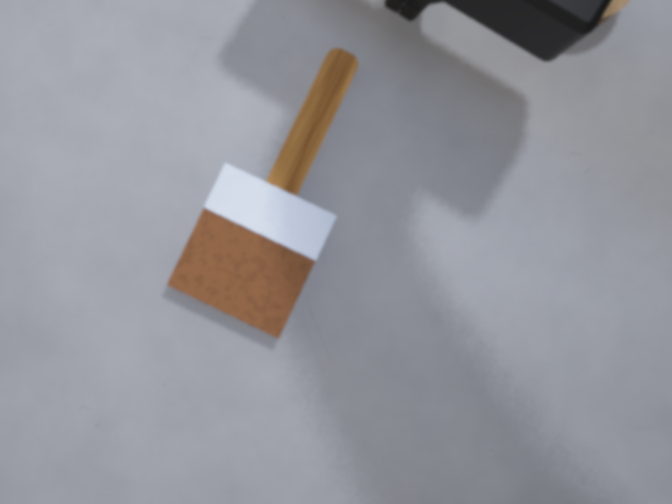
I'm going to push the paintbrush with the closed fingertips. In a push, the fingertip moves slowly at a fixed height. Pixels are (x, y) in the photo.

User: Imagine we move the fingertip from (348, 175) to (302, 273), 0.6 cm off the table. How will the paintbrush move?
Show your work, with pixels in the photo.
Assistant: In the photo, it goes mostly down.
The center of mass is at (270, 210).
The push's line passes right of the center of mass.
Pushing down, right of the center of mass, turns it clockwise.
Answer: It slides, and turns clockwise by about 30° (seen from above).
